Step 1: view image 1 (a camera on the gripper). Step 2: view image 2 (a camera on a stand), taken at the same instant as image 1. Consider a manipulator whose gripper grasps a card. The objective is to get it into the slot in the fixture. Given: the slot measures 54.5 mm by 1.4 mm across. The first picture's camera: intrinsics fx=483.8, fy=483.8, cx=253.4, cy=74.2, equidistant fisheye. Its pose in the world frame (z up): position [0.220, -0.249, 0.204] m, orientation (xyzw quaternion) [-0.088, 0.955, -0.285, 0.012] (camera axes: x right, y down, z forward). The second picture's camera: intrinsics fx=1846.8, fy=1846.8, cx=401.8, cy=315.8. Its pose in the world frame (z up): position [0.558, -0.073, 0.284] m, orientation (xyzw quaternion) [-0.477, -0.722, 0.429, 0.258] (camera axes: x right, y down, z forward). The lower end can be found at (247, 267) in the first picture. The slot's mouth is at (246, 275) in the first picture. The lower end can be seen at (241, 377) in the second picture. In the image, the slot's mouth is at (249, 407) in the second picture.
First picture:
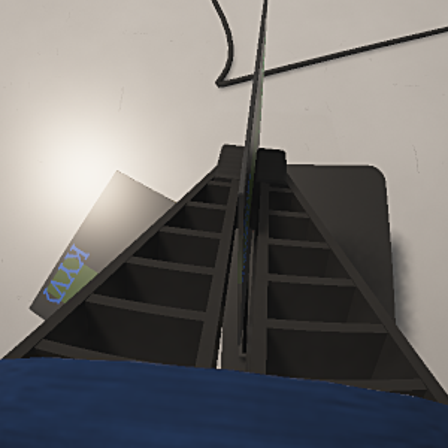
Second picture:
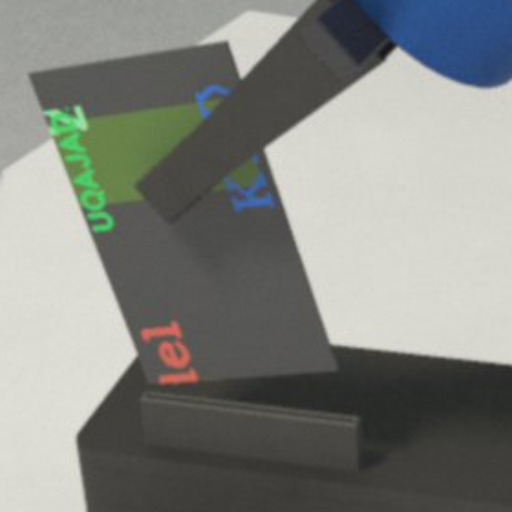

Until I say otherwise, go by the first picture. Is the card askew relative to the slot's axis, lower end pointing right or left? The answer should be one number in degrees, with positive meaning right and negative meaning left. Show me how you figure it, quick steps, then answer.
Lower end at (247, 267)
50 mm back along its center line: (251, 182)
If it were straight, that would be at (250, 229)
The difference has a component of 0.8 px right
At about 4.25 px/mm, that's 0.8 / 4.25 = 0.2 mm
Its rear end leans asin(0.2 / 50) = 0° that way
=> 0

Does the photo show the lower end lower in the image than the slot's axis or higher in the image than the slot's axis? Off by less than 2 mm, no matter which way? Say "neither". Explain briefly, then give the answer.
Lower end at (247, 267), slot at (246, 275)
Gap along the axis ≈ 8.6 mm
Pushed straight in, it lands at (247, 272)
Its miss has a component of 3.4 px up in the image
Scale that way ≈ 2.81 px/mm
Offset = 3.4 / 2.81 = 1.2 mm
=> neither

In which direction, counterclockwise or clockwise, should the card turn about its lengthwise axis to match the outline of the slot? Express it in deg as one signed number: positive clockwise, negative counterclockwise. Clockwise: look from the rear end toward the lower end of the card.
-4

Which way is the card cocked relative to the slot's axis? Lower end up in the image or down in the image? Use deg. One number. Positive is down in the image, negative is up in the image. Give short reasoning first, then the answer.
Lower end at (247, 267)
50 mm back along its center line: (251, 182)
If it were straight, that would be at (250, 229)
The difference has a component of 49.2 px up in the image
At about 4.0 px/mm, that's 49.2 / 4.0 = 12.3 mm
Its rear end leans asin(12.3 / 50) = 14° that way, so its lower end points down in the image
=> 14

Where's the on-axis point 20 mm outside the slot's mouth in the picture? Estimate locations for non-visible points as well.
(247, 265)

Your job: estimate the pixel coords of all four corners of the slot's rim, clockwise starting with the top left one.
(247, 203), (250, 204), (246, 350), (242, 350)

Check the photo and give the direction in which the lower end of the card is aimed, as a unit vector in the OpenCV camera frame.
[-0.03, 0.73, 0.68]

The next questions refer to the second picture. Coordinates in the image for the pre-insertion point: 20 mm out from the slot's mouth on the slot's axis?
(242, 338)

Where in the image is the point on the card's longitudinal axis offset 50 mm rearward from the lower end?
(176, 197)

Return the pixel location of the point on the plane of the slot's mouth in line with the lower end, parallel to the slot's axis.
(244, 406)

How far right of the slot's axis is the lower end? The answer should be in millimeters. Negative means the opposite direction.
-1.1

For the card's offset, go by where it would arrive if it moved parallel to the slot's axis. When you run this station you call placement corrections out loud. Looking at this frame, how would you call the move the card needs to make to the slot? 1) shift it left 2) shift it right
2
